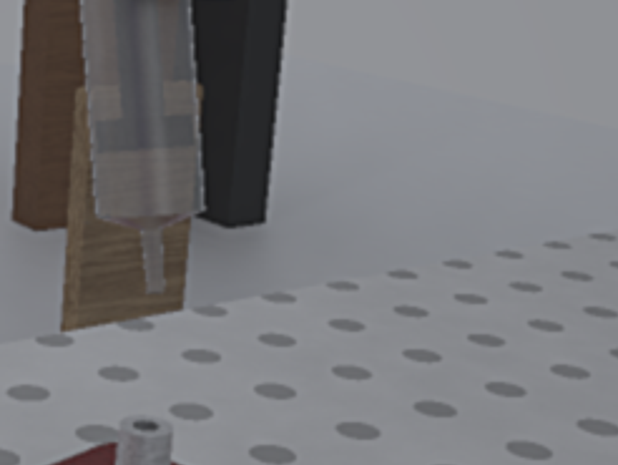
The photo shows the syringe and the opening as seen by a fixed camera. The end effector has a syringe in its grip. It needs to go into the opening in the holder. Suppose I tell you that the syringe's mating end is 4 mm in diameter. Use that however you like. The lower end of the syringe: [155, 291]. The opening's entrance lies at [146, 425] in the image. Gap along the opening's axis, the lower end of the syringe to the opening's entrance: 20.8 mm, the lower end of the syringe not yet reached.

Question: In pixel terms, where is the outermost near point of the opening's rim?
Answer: [145, 431]

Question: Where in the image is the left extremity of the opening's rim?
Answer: [132, 424]

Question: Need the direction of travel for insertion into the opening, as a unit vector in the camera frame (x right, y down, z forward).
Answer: [-0.07, 0.97, 0.25]

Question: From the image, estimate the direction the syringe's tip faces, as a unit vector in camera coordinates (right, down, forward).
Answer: [0.07, 1.00, 0.04]

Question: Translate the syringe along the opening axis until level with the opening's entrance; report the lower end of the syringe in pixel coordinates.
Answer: [147, 394]

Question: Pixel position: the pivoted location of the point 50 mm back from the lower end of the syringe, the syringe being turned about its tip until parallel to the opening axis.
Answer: [177, 29]

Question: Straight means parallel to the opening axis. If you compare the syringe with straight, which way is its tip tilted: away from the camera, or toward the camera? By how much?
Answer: Toward the camera, 12 degrees

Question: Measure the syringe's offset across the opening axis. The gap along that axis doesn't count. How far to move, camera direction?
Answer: 15.6 mm toward the camera.

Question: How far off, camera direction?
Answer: 15.6 mm too far from the camera.

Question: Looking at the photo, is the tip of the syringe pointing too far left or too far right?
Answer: It's pointing too far right.

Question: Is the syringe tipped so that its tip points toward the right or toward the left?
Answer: Its tip points toward the right.

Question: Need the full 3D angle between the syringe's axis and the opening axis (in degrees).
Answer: 15°
